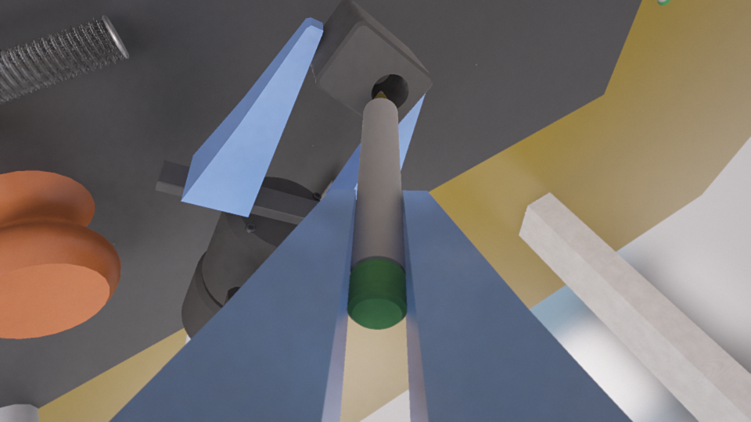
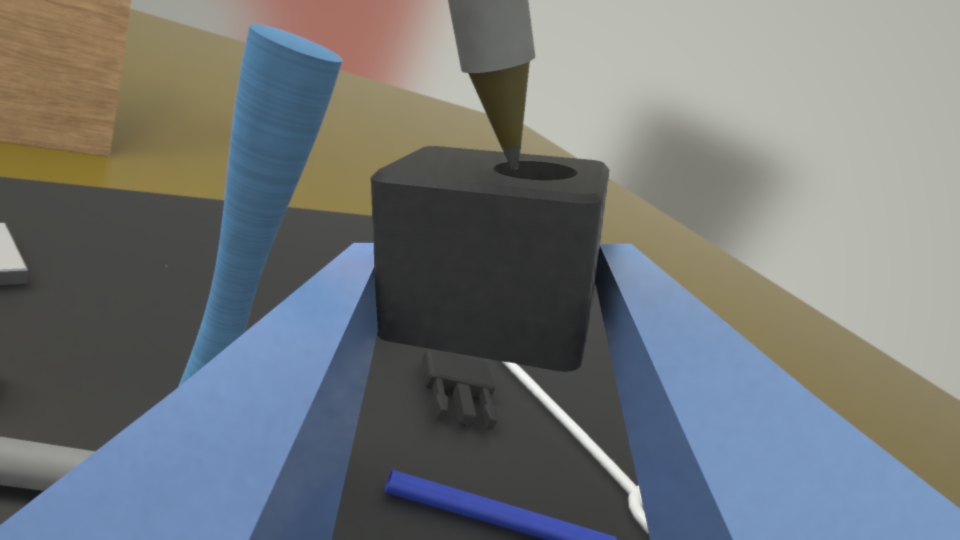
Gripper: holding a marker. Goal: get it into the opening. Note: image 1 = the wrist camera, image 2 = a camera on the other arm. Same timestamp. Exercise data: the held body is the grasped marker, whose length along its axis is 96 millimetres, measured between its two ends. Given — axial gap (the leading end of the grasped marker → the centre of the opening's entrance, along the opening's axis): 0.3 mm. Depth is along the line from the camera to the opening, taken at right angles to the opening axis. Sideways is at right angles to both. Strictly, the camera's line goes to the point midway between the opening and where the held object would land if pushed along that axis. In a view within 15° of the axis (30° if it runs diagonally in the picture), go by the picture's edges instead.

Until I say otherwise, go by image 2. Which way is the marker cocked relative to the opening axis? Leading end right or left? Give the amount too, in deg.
Right, 12°
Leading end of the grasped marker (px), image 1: (380, 92)
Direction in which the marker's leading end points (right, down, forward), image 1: [0.02, -0.64, 0.77]
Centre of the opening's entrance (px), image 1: (390, 93)
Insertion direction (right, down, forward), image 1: [-0.22, -0.62, 0.75]
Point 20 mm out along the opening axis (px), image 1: (405, 118)
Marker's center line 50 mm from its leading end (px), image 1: (379, 172)
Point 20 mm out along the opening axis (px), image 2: (545, 38)
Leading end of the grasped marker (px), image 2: (514, 168)
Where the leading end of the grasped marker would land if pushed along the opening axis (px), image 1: (380, 92)
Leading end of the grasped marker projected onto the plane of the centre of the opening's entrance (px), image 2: (514, 170)
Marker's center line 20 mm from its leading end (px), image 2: (494, 39)
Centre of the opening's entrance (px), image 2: (535, 170)
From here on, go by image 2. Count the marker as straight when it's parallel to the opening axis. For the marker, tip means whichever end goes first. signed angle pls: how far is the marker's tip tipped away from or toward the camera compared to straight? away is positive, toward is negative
+7°
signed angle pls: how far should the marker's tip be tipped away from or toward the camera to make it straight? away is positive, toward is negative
-7°
